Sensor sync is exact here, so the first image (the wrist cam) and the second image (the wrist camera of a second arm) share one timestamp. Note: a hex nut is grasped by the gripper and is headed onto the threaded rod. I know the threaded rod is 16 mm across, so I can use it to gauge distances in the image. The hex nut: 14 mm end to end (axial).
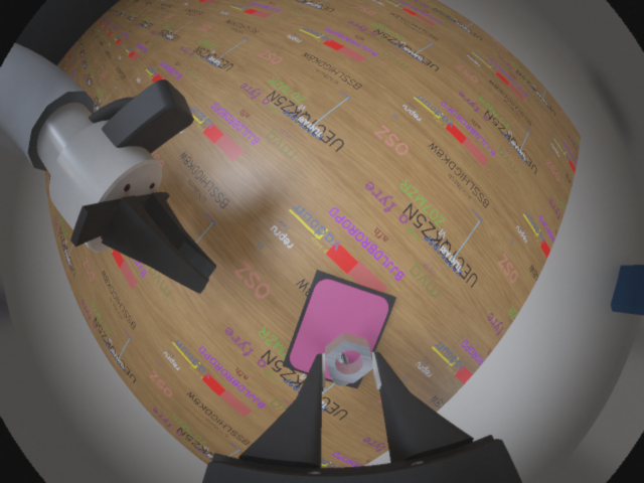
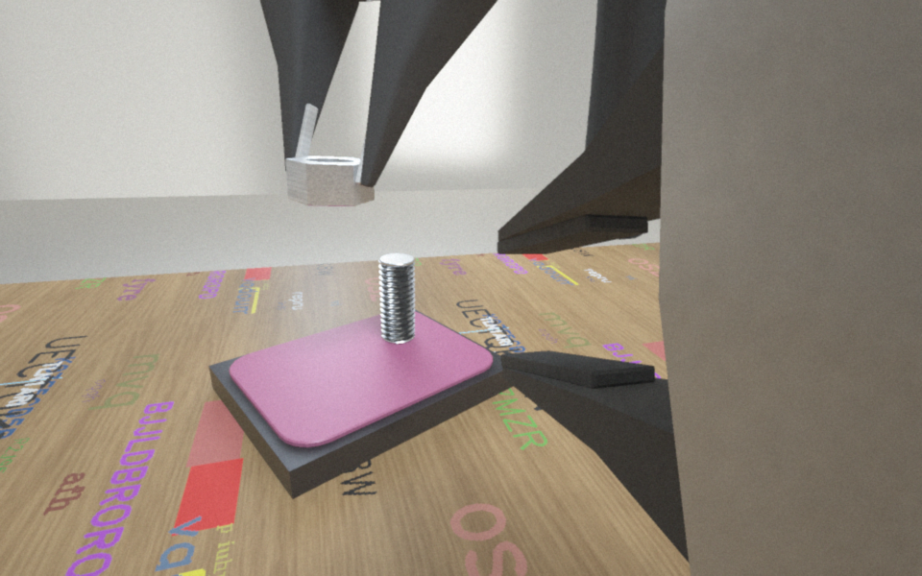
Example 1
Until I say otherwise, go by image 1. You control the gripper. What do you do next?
Tilt the hex nut's tail end 2° toward the camera, pivoting on its leading end. Move the hex nut 6.9 mm left and 36.5 mm away from the camera. Then slide it straight on.
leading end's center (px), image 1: (347, 353)
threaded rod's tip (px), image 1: (341, 378)
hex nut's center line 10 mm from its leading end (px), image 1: (348, 360)
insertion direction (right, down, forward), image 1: [0.00, 0.08, 1.00]
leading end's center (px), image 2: (332, 199)
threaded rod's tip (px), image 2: (397, 258)
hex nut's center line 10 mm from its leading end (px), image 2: (331, 171)
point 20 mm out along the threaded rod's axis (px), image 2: (396, 213)
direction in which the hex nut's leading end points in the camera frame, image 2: [-0.05, 0.94, 0.33]
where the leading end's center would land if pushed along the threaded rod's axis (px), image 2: (337, 283)
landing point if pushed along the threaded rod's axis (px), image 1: (343, 336)
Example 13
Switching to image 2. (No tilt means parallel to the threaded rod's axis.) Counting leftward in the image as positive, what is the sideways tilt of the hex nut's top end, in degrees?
-2°
